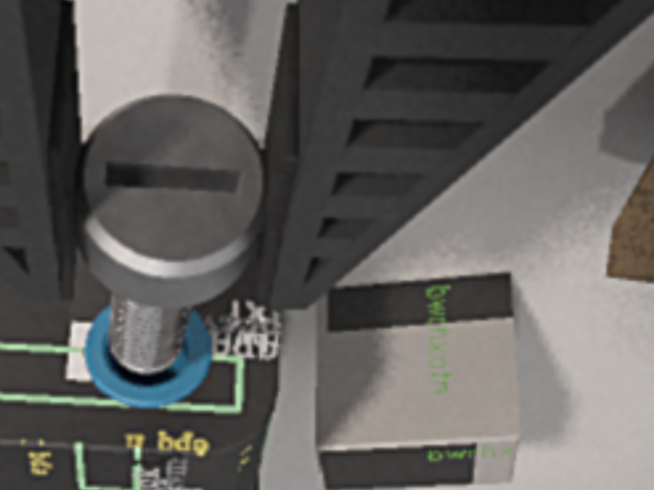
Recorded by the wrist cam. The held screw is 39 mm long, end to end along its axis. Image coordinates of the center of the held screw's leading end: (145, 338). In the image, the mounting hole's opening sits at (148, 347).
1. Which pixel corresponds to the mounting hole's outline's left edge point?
(106, 346)
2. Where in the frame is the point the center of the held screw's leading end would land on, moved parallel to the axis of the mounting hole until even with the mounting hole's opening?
(145, 371)
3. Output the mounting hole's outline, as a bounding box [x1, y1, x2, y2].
[107, 312, 189, 383]
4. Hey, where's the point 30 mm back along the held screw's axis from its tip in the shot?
(165, 224)
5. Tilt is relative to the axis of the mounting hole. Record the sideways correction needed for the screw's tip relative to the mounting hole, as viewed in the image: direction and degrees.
Right, 3°
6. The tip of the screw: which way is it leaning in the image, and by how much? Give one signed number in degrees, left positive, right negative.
3°
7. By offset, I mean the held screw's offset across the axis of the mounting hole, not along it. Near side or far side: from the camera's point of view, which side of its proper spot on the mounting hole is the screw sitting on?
Near side
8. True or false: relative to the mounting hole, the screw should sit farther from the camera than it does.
True
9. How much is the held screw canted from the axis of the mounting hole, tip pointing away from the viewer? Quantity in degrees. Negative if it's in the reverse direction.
11
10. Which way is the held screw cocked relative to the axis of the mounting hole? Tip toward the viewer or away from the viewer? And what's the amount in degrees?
Away, 11°
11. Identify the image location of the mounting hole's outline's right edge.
(189, 348)
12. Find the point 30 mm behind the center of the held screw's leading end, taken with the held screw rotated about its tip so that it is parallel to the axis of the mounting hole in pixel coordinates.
(150, 176)
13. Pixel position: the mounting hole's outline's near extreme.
(147, 383)
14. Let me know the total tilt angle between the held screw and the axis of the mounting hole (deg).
11°
